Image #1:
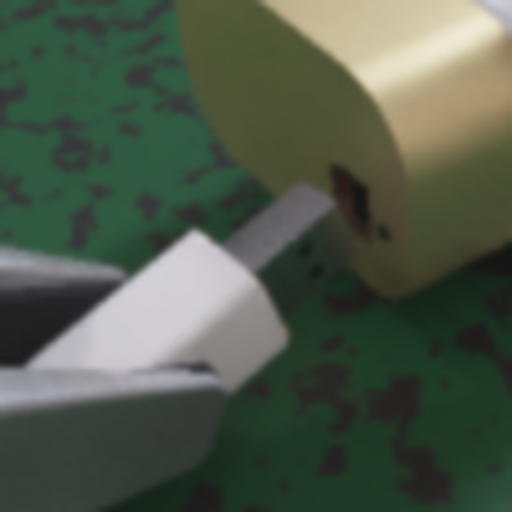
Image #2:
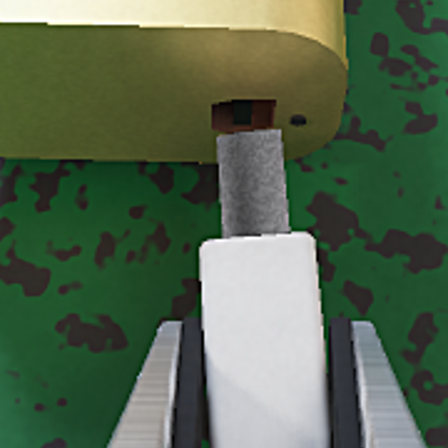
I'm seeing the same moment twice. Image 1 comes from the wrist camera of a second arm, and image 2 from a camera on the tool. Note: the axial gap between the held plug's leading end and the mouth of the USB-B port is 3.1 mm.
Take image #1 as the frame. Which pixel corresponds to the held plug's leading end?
(330, 212)
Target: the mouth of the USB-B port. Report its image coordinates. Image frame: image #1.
(350, 200)
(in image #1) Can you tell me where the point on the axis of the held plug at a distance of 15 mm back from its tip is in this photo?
(220, 304)
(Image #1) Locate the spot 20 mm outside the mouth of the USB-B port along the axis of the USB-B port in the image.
(184, 279)
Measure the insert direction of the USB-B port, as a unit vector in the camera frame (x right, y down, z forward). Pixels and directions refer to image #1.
[0.79, -0.37, 0.49]
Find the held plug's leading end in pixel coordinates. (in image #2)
(248, 138)
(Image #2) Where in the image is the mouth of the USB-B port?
(242, 117)
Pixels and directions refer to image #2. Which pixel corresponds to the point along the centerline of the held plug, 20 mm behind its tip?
(262, 320)
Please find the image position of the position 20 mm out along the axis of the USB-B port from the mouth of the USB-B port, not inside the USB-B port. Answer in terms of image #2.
(240, 281)
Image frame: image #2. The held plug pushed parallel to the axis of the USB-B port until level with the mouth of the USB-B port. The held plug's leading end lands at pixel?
(248, 116)
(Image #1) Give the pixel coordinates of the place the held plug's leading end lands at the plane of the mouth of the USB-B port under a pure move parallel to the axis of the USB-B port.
(354, 200)
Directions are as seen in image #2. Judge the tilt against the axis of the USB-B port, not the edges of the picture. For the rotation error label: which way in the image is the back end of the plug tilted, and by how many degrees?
Right, 5°
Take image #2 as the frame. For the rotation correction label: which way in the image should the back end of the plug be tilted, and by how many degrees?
Left, 5°
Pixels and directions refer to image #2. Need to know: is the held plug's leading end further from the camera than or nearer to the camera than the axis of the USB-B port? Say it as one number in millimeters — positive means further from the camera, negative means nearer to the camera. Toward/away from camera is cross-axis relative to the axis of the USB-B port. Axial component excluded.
-0.4
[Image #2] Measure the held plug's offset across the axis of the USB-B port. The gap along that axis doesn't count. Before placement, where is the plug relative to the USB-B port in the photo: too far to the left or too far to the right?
It's too far to the right.
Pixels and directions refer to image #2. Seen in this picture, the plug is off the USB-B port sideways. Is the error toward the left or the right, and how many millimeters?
Toward the right, 0.7 mm
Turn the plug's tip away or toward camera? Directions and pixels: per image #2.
away
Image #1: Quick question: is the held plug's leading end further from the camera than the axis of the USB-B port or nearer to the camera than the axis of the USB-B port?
Nearer
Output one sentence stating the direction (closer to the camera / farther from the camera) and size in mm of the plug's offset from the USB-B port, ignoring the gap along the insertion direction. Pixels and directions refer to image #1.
The plug is 0.8 mm closer to the camera.
